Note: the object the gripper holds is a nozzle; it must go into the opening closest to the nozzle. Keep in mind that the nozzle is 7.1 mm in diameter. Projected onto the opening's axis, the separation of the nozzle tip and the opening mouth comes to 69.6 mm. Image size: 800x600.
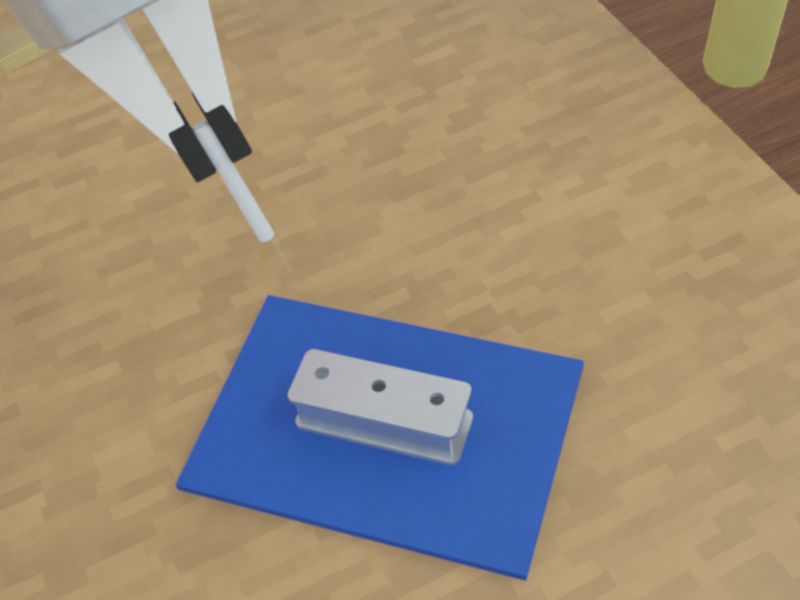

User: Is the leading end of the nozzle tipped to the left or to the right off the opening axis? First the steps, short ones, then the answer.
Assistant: Leading end at [290, 275]
50 mm back along its center line: [242, 196]
If it were straight, that would be at [271, 200]
The difference has a component of 27.1 px to the left
At about 2.36 px/mm, that's 27.1 / 2.36 = 11.5 mm
Its tail end leans asin(11.5 / 50) = 13° that way, so its leading end points to the right
Final answer: right
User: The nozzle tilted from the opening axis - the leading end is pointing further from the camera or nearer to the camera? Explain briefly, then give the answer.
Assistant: If it were straight, the nozzle would be seen about 41° from end-on
It's seen about 52° from end-on
Its tail end leans 52 - 41 = 11° further from the camera, so its leading end points nearer to the camera
Final answer: nearer
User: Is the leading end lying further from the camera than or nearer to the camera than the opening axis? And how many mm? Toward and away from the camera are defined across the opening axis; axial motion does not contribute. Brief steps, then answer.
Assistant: Leading end at [290, 275], opening at [322, 373]
Gap along the axis ≈ 69.6 mm
Pushed straight in, it lands at [312, 362]
Its miss has a component of 13.0 px further from the camera
Scale that way ≈ 1.61 px/mm
Offset = 13.0 / 1.61 = 8.1 mm
Final answer: further, 8.1 mm
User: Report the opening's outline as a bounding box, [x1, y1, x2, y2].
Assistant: [314, 367, 329, 379]
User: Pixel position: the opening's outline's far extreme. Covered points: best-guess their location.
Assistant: [320, 367]
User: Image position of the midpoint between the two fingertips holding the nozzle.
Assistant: [222, 163]
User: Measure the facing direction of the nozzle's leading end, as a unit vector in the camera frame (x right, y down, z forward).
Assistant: [0.35, 0.67, 0.66]
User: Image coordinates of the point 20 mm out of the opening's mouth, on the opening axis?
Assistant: [316, 350]
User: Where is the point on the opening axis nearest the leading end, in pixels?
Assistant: [300, 286]
